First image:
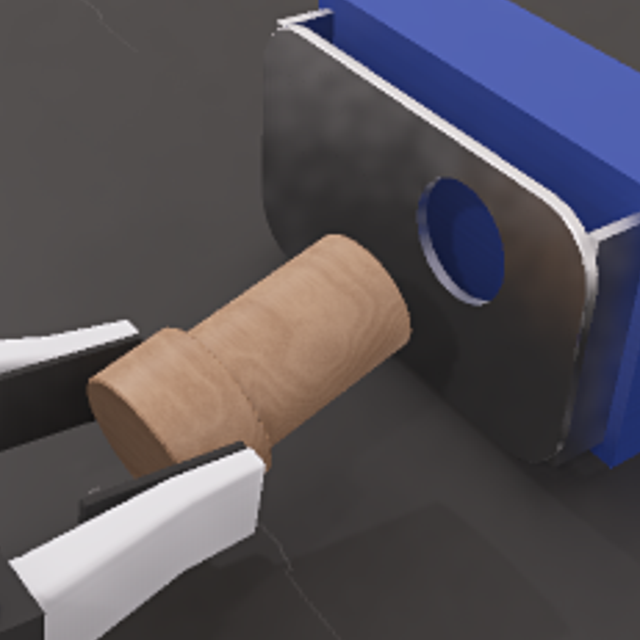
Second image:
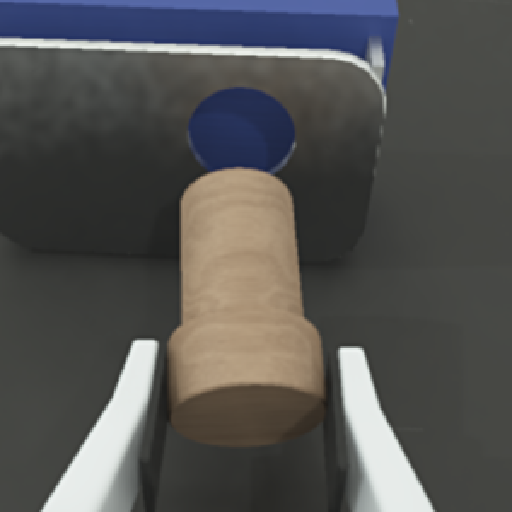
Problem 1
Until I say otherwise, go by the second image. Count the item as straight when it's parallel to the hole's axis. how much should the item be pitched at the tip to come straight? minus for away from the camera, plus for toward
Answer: -11.6°
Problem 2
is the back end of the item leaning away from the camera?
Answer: yes
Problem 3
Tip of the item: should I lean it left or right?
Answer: Right.
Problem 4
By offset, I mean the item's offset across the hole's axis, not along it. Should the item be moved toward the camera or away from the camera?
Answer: toward the camera
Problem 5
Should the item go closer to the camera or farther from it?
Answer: Closer
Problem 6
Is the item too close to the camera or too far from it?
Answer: Too far
